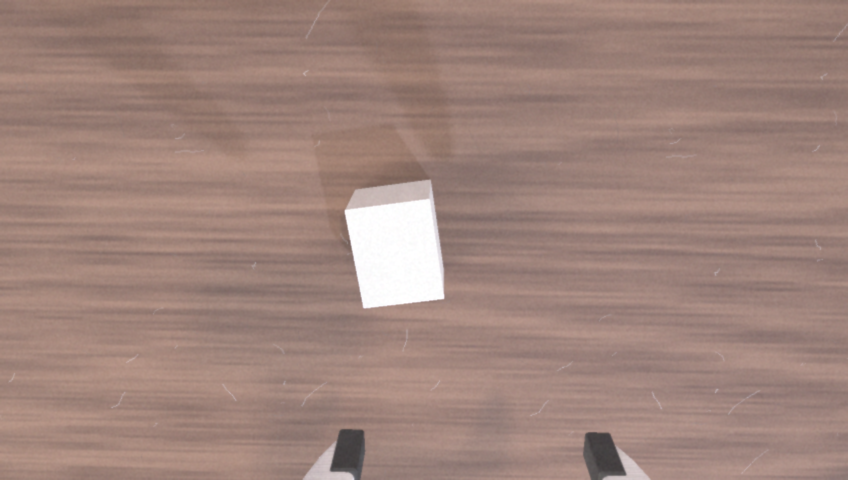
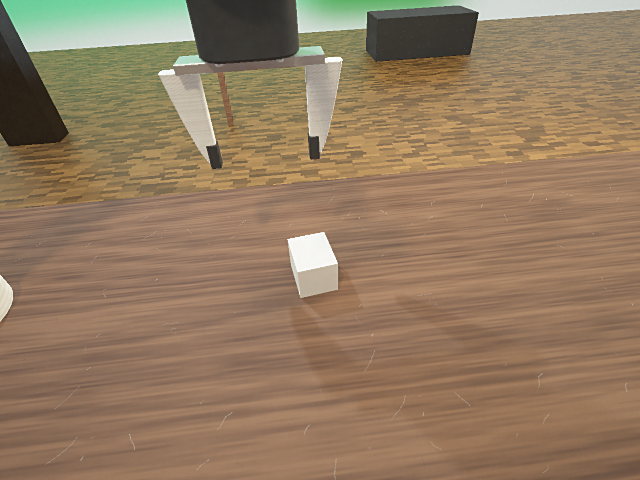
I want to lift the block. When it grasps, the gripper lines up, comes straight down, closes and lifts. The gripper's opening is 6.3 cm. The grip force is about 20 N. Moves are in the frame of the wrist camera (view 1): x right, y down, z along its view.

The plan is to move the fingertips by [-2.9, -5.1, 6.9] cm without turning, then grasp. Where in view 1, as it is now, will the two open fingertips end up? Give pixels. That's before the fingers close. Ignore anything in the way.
[309, 259] and [466, 259]

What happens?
It's held firmly, and lifts cleanly.

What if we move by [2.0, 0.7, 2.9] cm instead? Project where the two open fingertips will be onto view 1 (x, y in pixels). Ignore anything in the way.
[432, 434] and [620, 437]

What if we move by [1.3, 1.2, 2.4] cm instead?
[413, 452] and [606, 455]

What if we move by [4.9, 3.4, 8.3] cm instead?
[498, 458] and [649, 460]

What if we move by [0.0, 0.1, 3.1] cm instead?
[373, 414] and [560, 416]

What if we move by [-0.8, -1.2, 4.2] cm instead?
[353, 368] and [530, 370]

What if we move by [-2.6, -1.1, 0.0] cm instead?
[275, 402] and [492, 405]

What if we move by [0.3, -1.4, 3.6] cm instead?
[384, 368] and [566, 370]

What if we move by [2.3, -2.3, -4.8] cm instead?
[451, 403] and [751, 406]
